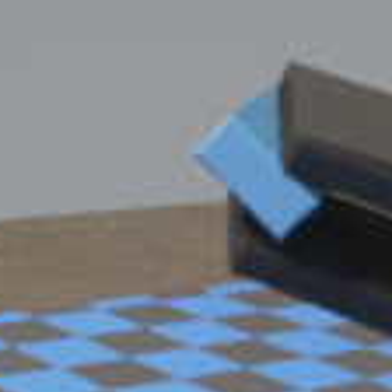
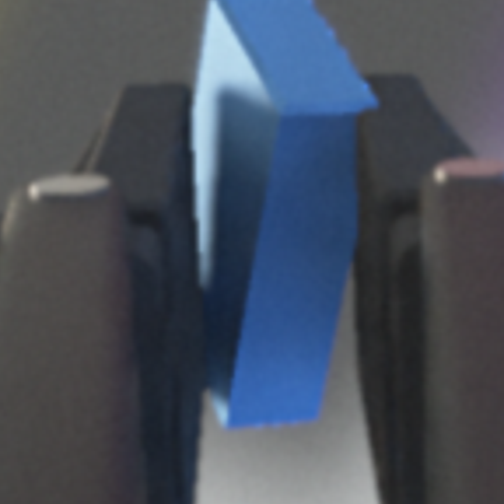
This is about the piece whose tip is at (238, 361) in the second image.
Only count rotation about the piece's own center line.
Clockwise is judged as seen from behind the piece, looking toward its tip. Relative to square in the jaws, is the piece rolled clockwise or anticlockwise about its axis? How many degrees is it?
Anticlockwise, 16 degrees

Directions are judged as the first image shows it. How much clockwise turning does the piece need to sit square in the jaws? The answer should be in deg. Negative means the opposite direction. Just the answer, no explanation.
-16
